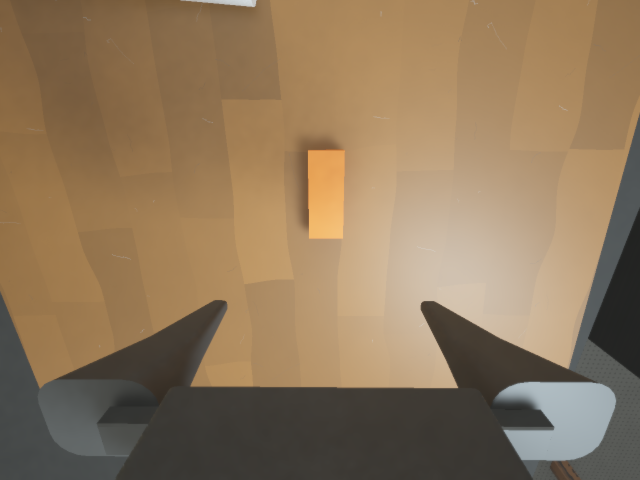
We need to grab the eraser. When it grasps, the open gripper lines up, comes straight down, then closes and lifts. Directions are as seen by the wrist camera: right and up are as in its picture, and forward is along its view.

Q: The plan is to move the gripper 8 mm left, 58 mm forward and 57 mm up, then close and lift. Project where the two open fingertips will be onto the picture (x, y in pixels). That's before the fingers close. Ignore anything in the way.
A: [242, 195] and [377, 195]

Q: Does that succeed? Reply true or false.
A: true

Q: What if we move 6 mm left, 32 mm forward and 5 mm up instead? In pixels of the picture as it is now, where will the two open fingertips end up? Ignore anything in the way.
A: [234, 283] and [390, 283]

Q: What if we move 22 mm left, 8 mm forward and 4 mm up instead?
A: [185, 293] and [368, 294]

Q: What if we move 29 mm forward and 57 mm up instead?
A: [243, 187] and [402, 187]

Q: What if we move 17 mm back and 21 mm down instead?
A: [214, 368] and [434, 370]
